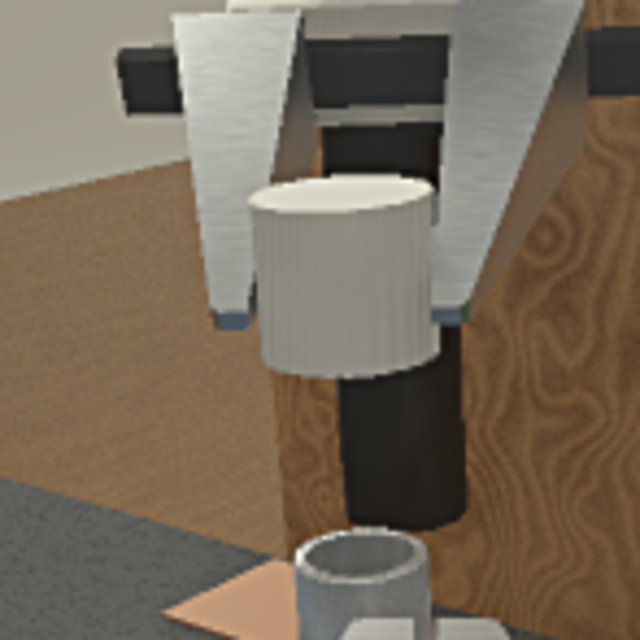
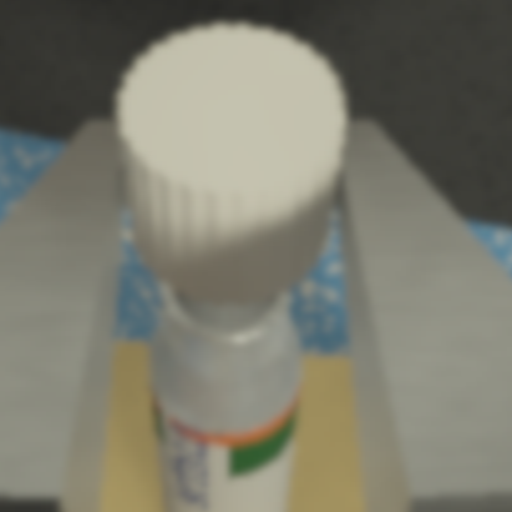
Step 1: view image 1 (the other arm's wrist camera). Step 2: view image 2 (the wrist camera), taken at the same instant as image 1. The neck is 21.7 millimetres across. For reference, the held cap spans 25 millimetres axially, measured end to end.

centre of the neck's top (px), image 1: (360,553)
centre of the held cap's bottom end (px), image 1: (351,351)
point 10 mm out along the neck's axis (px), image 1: (356,495)
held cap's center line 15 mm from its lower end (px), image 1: (344,259)
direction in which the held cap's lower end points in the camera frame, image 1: [0.05, 0.93, 0.36]
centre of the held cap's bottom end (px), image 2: (230,222)
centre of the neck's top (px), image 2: (225,284)
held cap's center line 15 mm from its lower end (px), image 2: (230,156)
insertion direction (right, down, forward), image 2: [0.00, 0.70, 0.71]
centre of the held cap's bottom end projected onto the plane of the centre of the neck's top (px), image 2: (229,332)
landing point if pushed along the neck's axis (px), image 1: (363,531)

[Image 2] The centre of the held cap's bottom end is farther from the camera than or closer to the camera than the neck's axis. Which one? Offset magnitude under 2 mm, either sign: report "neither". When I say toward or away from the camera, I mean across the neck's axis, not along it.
closer

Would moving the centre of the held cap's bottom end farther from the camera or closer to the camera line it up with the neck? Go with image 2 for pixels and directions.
farther
